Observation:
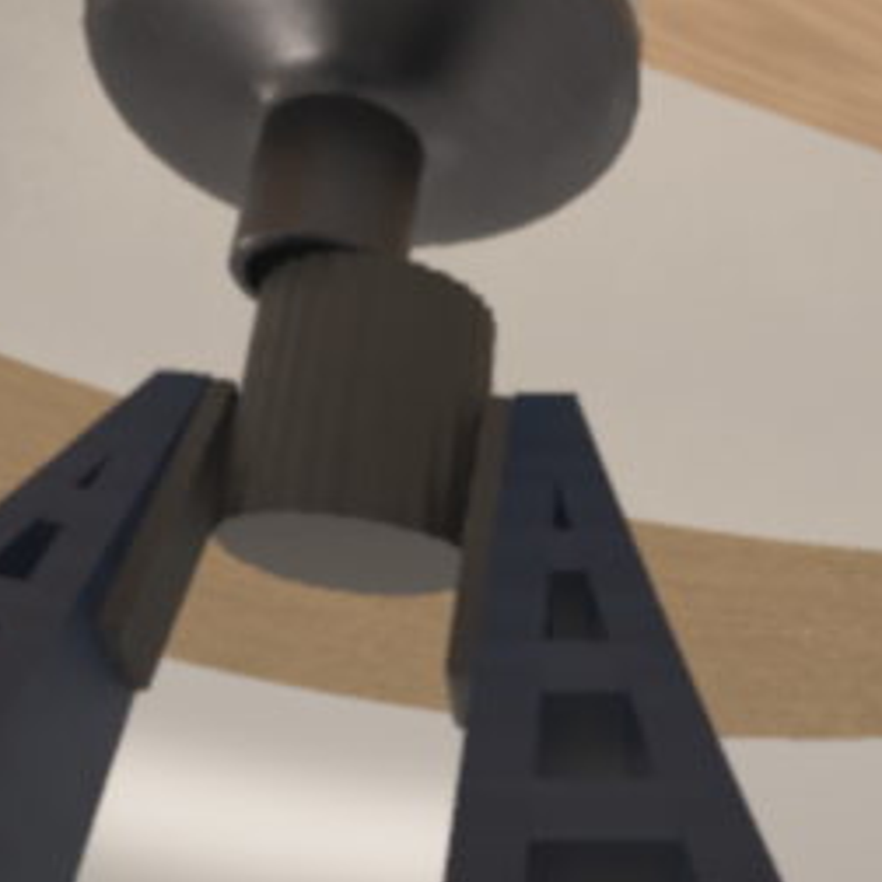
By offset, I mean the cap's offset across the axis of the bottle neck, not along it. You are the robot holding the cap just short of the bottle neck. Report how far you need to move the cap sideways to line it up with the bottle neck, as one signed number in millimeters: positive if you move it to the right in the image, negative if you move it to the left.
-4.7 mm

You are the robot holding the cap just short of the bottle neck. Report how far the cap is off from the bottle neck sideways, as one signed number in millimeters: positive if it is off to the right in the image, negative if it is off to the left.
+4.7 mm

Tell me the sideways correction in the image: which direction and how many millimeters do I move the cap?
Left, 4.7 mm

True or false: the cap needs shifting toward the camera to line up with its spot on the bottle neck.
True
